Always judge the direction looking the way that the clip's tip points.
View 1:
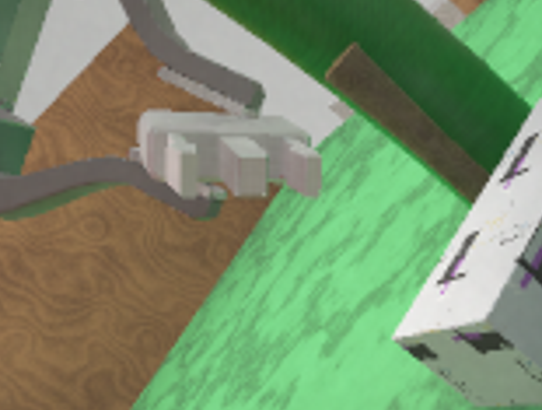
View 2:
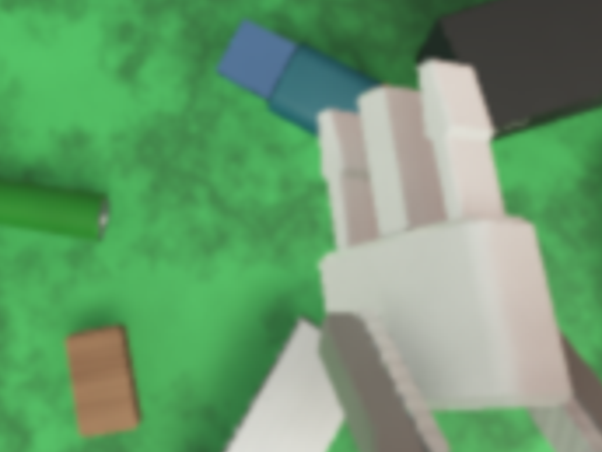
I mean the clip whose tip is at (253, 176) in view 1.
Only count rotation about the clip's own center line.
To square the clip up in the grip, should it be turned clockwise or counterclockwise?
counterclockwise
